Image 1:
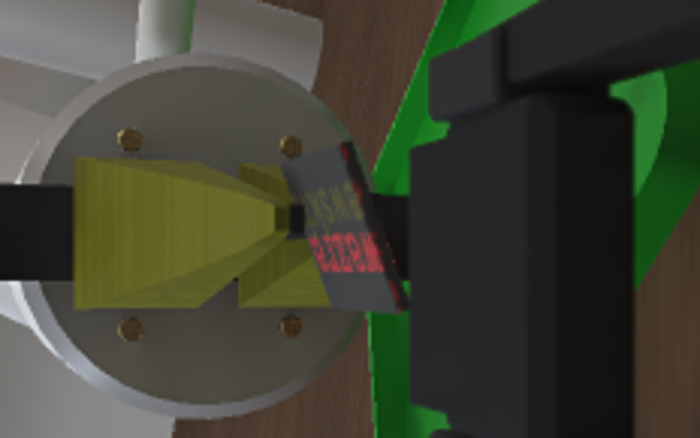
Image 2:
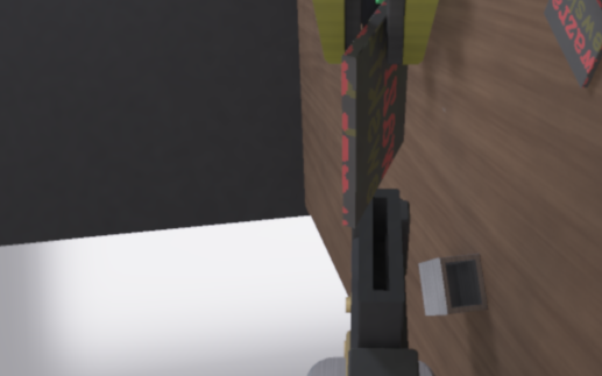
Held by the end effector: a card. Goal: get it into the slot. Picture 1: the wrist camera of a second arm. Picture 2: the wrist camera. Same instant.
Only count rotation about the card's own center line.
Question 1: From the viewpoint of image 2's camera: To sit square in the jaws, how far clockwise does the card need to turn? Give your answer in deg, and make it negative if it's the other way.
-21
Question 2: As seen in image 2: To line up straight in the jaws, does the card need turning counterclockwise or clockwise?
counterclockwise
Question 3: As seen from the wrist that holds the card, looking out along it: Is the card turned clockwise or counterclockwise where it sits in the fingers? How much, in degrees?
clockwise, 21°
